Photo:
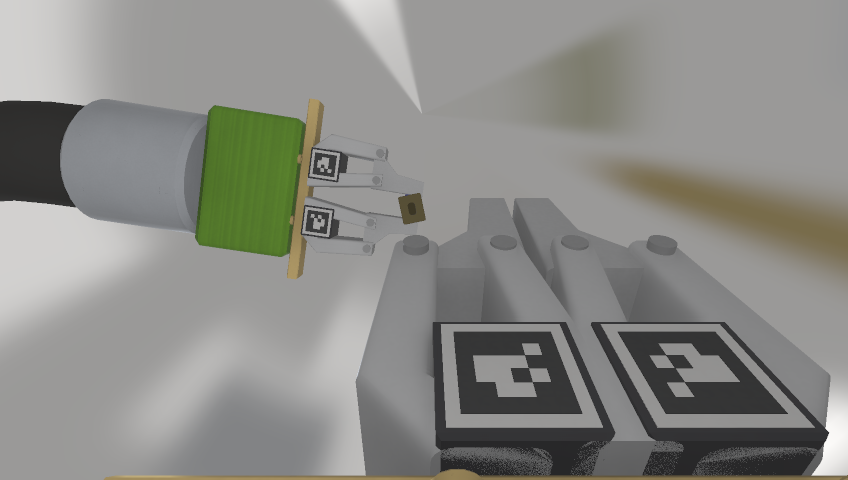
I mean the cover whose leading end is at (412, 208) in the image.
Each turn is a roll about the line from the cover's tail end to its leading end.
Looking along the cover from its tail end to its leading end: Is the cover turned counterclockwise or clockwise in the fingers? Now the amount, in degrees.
20 degrees clockwise
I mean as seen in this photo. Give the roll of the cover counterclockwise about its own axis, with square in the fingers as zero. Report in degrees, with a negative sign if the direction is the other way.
20
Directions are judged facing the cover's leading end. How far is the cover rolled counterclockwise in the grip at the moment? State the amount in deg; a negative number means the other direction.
20
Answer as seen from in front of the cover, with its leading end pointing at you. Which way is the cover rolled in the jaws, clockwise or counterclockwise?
counterclockwise
